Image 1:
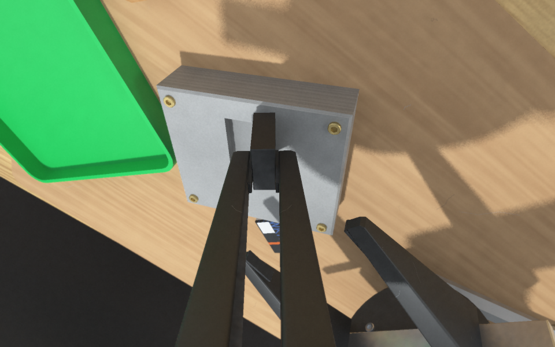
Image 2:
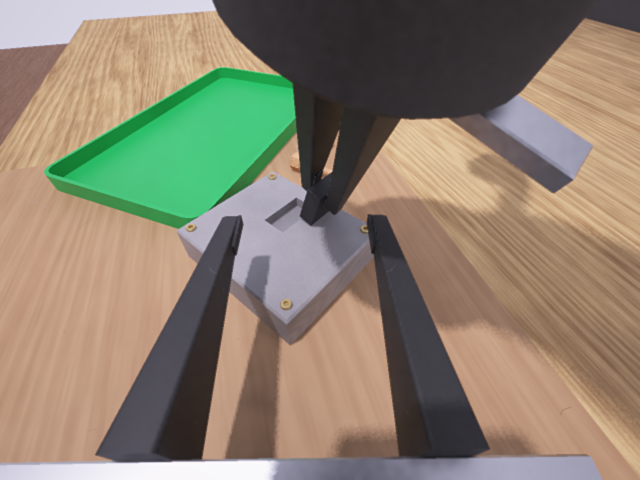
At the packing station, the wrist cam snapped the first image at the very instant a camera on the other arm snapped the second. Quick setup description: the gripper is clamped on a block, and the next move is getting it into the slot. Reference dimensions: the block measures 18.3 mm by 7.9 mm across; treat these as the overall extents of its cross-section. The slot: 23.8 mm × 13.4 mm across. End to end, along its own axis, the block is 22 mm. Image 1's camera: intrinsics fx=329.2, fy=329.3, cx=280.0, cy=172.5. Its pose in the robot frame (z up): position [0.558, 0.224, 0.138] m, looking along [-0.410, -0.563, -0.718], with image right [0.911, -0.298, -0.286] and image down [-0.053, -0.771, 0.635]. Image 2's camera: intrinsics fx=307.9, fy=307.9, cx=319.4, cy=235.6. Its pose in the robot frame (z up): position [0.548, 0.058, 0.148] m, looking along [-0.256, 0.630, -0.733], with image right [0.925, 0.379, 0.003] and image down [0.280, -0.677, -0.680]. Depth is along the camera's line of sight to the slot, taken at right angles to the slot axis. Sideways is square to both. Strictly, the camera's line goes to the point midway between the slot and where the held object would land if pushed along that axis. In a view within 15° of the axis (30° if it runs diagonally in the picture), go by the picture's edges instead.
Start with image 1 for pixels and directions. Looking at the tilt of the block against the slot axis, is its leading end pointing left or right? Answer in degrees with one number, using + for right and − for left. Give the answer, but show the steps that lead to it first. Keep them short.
Leading end at (265, 132)
20 mm back along its center line: (263, 167)
If it were straight, that would be at (246, 165)
The difference has a component of 15.8 px right
At about 2.95 px/mm, that's 15.8 / 2.95 = 5.4 mm
Its rear end leans asin(5.4 / 20) = 16° that way, so its leading end points left
So: -16

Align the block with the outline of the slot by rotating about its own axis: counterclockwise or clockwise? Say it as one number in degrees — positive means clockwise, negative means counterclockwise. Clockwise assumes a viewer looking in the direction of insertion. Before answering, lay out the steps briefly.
Across its leading end, its midline runs from (254, 133) to (275, 132)
Matched to the slot, that would run from (254, 133) to (275, 132)
So it's rolled about 0°
So: 0

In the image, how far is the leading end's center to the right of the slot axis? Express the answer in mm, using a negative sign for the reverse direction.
5.0

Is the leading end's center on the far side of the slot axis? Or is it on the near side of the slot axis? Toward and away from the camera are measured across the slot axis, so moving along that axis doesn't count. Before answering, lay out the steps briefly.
Image 1: leading end at (265, 132), slot at (242, 145)
Image 2: leading end at (316, 211), slot at (290, 214)
Let g be the gap along the axis, d the offset away from image 1's camera, and s the offset to the right in image 1
s ≈ 5.0 mm
In image 1 it looks -8.7 mm out along the axis: 0.68 g + 0.73 d - 0.02 s = -8.7
In image 2 it looks 13.9 mm across the axis (right is positive): -0.97 d + 0.24 s = 13.9
Solving: g = 1.4 mm, d = -13.1 mm
So: near side
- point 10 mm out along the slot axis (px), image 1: (233, 160)
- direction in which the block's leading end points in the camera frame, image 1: [-0.01, -0.67, 0.74]
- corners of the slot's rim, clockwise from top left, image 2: (264, 220), (296, 197), (314, 208), (282, 232)
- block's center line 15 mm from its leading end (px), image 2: (323, 194)
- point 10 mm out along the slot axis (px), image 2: (288, 199)
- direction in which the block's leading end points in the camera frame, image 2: [-0.22, 0.50, 0.84]
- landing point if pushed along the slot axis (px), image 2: (316, 213)
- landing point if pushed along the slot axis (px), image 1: (266, 131)
